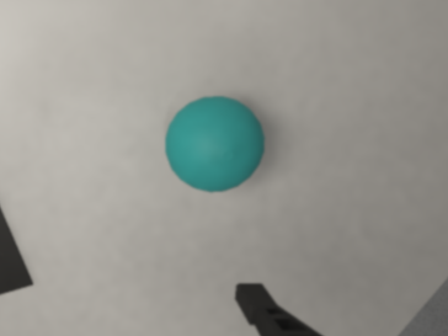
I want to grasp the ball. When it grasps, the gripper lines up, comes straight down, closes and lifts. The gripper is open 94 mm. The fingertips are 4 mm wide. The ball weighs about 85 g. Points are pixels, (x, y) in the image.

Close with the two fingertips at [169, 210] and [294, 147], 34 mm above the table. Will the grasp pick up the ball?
No
